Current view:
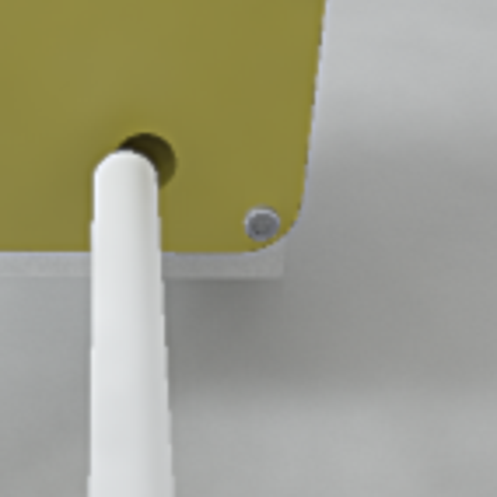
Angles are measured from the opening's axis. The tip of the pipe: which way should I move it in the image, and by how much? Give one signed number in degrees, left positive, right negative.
-3°

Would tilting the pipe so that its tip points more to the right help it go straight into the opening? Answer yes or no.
yes

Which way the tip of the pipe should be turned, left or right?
It should be turned to the right.

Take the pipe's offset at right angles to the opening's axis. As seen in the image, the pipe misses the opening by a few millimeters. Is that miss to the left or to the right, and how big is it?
To the left, 2 mm

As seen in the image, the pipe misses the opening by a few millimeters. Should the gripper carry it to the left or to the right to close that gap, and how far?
To the right, 2 mm

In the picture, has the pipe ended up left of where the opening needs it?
Yes

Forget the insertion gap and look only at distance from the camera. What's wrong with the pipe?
Too close to the camera.

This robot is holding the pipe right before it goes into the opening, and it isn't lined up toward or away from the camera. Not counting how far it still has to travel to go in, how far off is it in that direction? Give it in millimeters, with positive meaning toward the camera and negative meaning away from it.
+1 mm

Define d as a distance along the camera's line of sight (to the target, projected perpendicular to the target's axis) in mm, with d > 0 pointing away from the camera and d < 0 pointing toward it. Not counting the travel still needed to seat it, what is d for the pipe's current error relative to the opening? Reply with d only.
-1
